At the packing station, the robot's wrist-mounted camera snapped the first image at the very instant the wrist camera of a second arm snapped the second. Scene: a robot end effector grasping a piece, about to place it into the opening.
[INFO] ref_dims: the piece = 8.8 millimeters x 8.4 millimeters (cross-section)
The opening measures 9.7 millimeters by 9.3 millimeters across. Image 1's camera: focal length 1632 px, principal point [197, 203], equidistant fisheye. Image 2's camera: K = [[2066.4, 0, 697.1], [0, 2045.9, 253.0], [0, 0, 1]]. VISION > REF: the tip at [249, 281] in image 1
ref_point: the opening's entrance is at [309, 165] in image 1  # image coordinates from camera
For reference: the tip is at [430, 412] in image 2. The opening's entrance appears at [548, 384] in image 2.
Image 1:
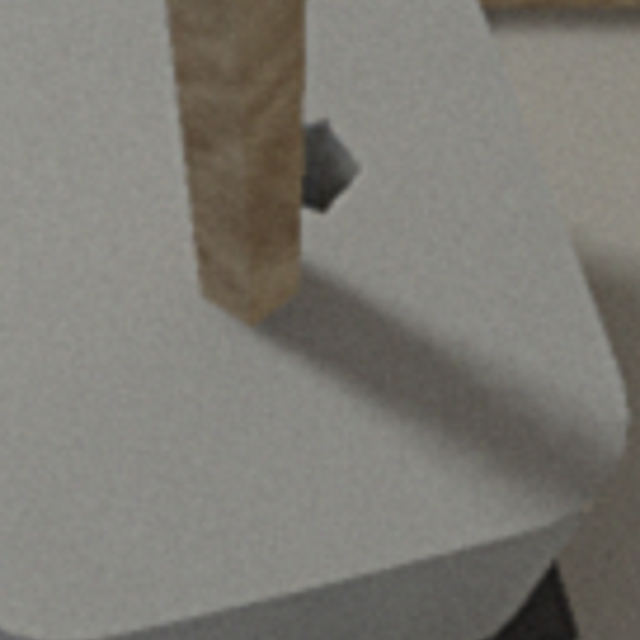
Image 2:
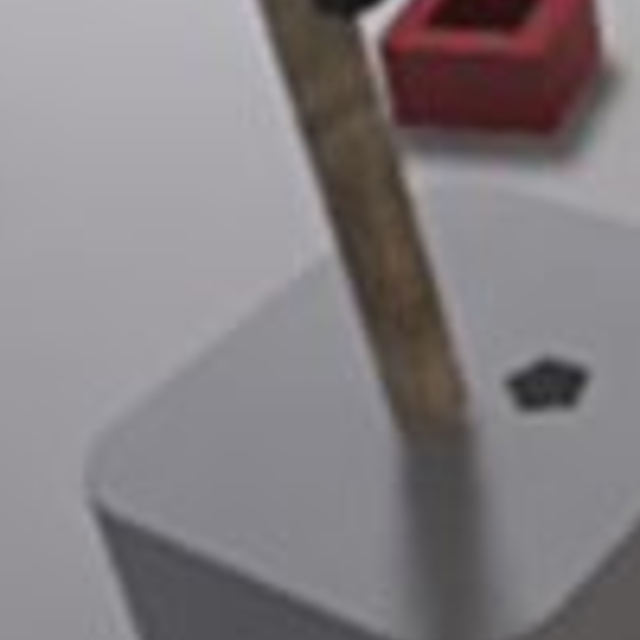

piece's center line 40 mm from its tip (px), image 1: [239, 62]
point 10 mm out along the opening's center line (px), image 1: [314, 110]
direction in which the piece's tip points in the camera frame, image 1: [0.05, 0.41, 0.91]
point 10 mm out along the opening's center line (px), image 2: [535, 314]
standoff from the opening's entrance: 0 mm
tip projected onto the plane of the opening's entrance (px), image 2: [430, 415]
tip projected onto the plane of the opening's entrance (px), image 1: [249, 283]

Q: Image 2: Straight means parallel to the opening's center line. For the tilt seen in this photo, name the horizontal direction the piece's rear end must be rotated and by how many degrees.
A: Right, 4°

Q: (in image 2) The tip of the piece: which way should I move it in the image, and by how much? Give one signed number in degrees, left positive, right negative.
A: 4°

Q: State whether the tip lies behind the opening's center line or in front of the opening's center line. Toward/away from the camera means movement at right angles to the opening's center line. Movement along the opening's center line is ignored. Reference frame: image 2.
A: in front

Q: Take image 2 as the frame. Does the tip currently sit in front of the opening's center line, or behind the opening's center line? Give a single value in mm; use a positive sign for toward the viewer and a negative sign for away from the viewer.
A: 1

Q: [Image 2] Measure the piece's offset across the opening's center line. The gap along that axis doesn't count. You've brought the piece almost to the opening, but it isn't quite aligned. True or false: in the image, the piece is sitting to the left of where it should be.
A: True

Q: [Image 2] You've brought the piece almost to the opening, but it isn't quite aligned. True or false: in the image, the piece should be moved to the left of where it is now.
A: False

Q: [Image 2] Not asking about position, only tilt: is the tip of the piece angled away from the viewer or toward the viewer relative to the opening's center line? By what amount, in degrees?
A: 0°

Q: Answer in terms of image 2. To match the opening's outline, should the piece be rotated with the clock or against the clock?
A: against
